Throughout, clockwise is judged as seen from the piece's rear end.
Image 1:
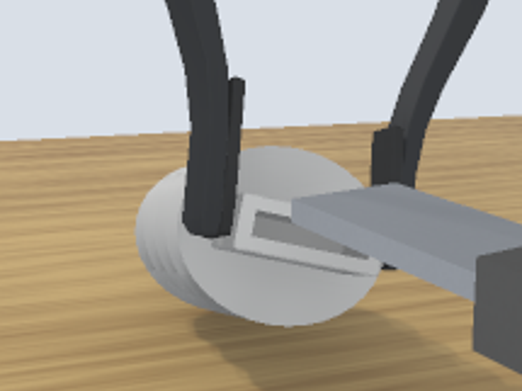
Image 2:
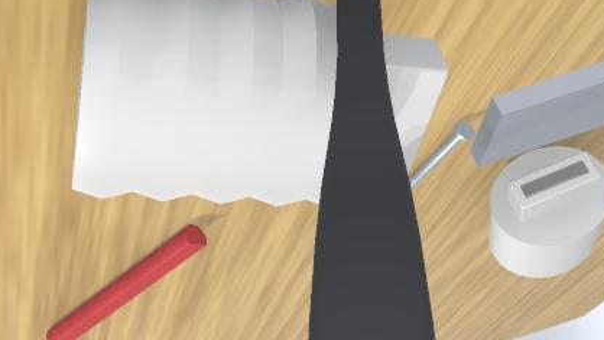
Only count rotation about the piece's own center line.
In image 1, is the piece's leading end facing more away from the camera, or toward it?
toward
